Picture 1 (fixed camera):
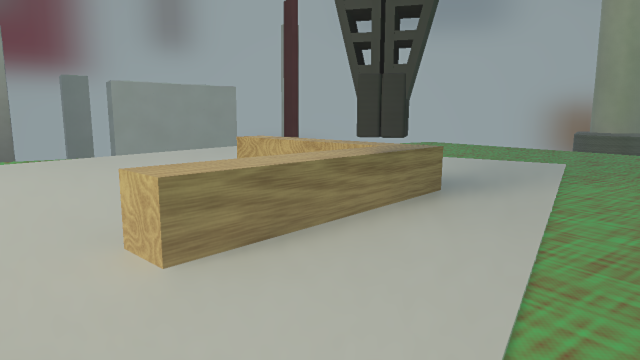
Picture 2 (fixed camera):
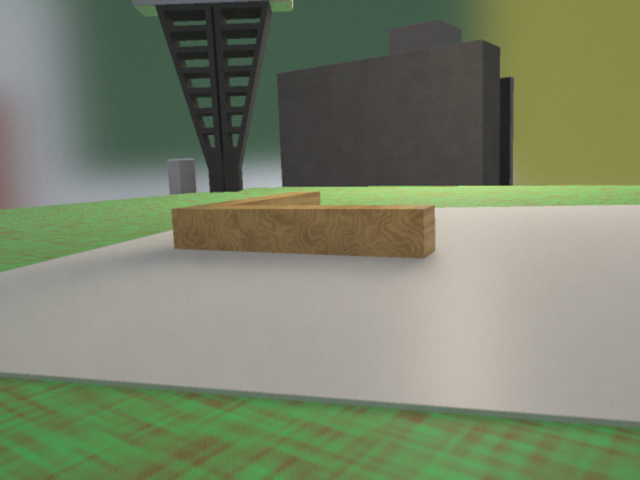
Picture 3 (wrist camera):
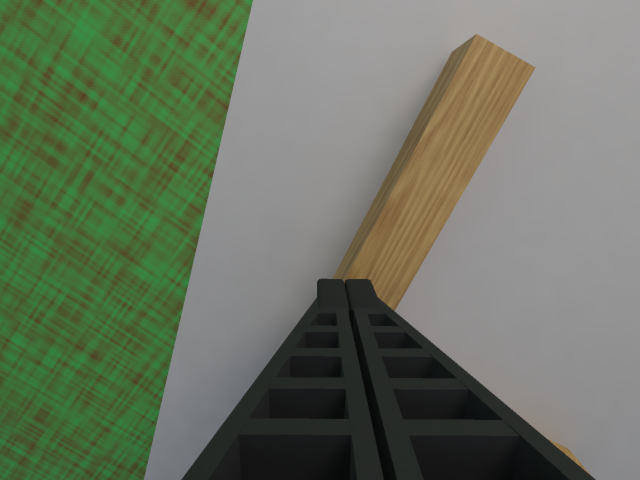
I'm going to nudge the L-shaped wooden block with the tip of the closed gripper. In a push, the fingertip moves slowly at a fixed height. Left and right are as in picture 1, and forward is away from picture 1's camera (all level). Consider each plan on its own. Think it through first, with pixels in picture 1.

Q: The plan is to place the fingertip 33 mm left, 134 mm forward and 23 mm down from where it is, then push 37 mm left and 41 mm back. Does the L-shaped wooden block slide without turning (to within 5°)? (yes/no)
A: Center of mass: (318, 168)
Path: (311, 157) to (253, 163)
Looking along the push, its line passes 73 mm right of the center of mass.
Pushing on the right turns it counterclockwise.
Answer: no

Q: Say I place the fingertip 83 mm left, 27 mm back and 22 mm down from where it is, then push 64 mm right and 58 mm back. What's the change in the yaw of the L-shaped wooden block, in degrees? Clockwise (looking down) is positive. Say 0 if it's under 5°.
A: Center of mass: (318, 168)
Path: (164, 199) to (352, 254)
Looking along the push, its line passes 81 mm right of the center of mass.
Pushing on the right turns it counterclockwise.
Answer: -33

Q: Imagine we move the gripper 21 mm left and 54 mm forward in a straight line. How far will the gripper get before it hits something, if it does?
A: Path of the gripper's tip: (382, 136) to (330, 131)
Height above the table: 29 mm to 29 mm
Nothing is in the way.
Answer: All the way

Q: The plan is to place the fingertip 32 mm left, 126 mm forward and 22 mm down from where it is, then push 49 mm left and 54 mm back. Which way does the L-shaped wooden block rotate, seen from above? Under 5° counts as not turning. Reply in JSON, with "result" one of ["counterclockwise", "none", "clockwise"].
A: Center of mass: (318, 168)
Path: (312, 157) to (230, 165)
Looking along the push, its line passes 67 mm right of the center of mass.
Pushing on the right turns it counterclockwise.
Answer: {"result": "counterclockwise"}

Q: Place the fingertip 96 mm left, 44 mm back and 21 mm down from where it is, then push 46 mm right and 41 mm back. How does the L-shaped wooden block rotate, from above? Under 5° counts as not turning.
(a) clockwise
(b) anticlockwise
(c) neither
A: Center of mass: (318, 168)
Path: (103, 207) to (211, 251)
Looking along the push, its line passes 103 mm right of the center of mass.
Pushing on the right turns it counterclockwise.
Answer: b

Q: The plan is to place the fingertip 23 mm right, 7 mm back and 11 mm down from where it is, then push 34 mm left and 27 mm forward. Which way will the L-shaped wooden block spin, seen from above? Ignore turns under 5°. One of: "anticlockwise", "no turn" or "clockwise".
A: Center of mass: (318, 168)
Path: (440, 164) to (350, 156)
The line of the push goes through the center of mass.
That leaves almost no lever to turn it.
Answer: no turn
